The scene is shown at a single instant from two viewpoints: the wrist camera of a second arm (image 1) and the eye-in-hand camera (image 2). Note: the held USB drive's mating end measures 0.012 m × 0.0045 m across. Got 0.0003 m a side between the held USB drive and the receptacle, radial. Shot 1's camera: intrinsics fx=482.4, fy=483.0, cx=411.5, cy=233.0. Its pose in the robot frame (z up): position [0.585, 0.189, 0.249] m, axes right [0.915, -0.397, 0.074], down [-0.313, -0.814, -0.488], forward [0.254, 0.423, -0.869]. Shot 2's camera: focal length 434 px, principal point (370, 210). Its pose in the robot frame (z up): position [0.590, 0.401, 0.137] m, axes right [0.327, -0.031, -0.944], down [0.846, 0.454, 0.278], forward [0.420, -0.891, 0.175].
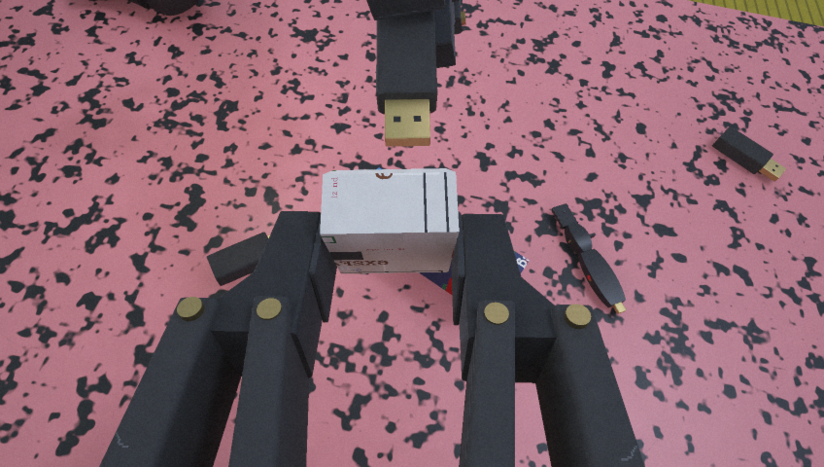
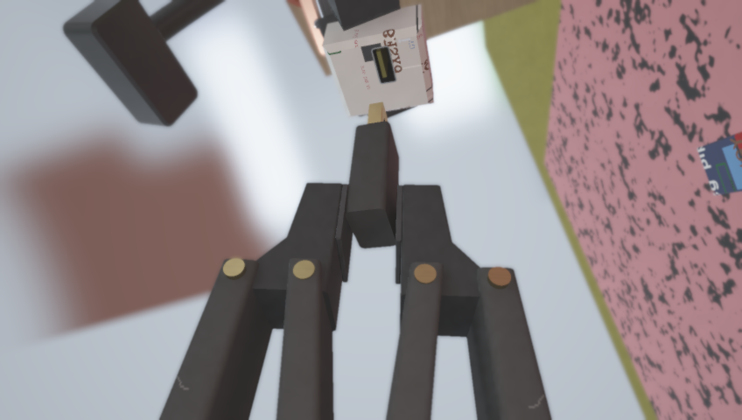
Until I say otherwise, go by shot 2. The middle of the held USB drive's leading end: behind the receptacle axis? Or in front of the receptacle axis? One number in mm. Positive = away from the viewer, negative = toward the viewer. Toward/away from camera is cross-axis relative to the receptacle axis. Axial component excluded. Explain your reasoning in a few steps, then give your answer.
Shot 2: tip at (380, 117), receptacle at (384, 65)
Shot 1: tip at (407, 142), receptacle at (374, 199)
Let g be the gap along the axis, d the offset away from shot 2's camera, and s the offset to the right in shot 2
s ≈ 0.0 mm
In shot 2 it looks 15.9 mm out along the axis: 0.53 g + 0.85 d = 15.9
In shot 1 it looks 15.1 mm out along the axis: 0.91 g + 0.14 d - 0.38 s = 15.1
Solving: g = 15.2 mm, d = 9.2 mm
Answer: 9.2
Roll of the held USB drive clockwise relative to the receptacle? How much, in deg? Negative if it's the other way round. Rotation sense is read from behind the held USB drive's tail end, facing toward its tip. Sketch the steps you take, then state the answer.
Across its tip, its midline runs from (373, 118) to (387, 116)
Matched to the receptacle, that would run from (373, 118) to (387, 116)
So it's rolled about 0°
Answer: 0
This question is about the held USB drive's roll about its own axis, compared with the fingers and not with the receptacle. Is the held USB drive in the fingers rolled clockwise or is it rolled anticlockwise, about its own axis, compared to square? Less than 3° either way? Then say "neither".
anticlockwise
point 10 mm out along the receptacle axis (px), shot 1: (374, 164)
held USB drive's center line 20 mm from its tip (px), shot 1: (406, 79)
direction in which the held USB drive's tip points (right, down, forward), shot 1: [0.02, 0.94, -0.34]
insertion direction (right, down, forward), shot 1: [0.02, 0.94, -0.34]
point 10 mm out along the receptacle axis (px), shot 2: (382, 83)
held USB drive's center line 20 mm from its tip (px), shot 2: (376, 161)
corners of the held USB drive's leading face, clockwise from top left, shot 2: (368, 103), (383, 101), (390, 131), (377, 132)
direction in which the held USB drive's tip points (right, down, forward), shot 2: [0.06, -0.77, 0.64]
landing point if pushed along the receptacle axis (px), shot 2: (382, 89)
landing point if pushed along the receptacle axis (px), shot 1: (408, 194)
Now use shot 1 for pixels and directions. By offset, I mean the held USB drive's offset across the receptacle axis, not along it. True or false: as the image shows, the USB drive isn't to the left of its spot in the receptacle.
True
